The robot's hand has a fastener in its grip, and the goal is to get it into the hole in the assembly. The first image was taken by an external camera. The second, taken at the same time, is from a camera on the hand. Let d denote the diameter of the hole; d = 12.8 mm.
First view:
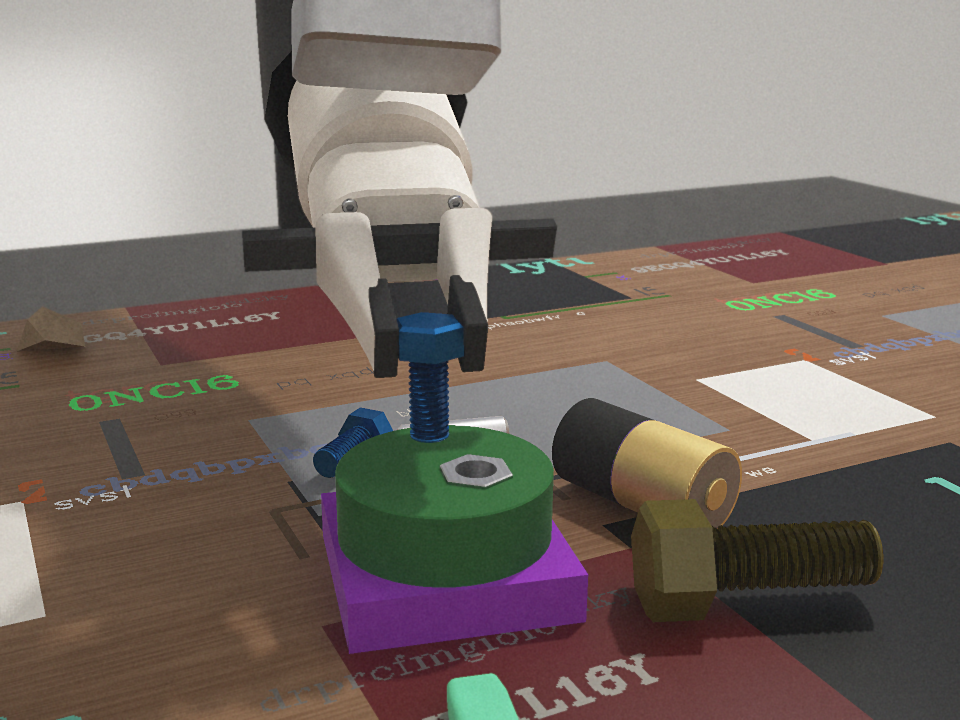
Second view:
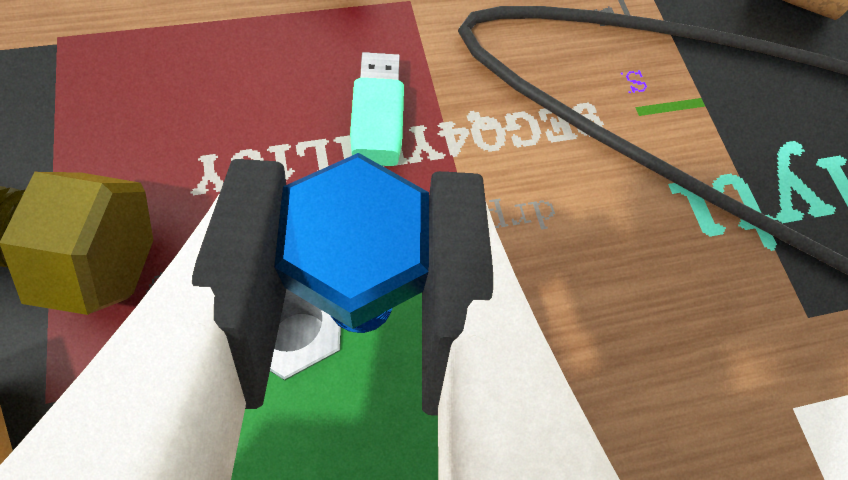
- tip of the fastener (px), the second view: (360,301)
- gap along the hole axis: 12.3 mm
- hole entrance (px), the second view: (289,319)
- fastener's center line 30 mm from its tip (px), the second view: (355,241)
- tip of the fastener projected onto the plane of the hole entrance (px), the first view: (430,473)
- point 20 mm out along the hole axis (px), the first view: (476,408)

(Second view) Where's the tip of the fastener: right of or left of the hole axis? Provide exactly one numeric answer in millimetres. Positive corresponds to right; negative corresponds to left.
13.6
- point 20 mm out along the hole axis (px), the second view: (273,286)
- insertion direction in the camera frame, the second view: [-0.08, 0.40, 0.91]

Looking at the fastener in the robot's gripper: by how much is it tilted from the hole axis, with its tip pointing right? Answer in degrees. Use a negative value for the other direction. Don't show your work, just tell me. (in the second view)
1
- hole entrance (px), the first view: (475,469)

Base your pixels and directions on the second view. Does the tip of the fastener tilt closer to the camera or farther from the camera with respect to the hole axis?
farther

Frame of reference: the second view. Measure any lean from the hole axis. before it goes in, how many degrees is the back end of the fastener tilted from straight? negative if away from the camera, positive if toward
+2°
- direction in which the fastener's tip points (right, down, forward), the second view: [-0.08, 0.37, 0.93]
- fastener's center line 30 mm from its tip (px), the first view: (428,339)
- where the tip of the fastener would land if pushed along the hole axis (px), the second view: (362,320)
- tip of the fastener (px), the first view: (429,436)

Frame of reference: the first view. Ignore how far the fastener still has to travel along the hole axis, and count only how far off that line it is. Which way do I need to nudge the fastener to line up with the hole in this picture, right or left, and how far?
Right, 13.9 mm

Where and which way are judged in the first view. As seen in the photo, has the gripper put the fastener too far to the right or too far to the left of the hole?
It has put it too far to the left.
